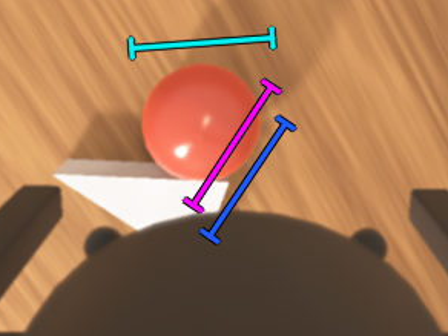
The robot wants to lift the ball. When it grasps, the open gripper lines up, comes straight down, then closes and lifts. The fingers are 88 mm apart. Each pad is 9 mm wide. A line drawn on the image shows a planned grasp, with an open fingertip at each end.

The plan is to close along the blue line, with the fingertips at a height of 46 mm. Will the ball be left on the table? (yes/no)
yes
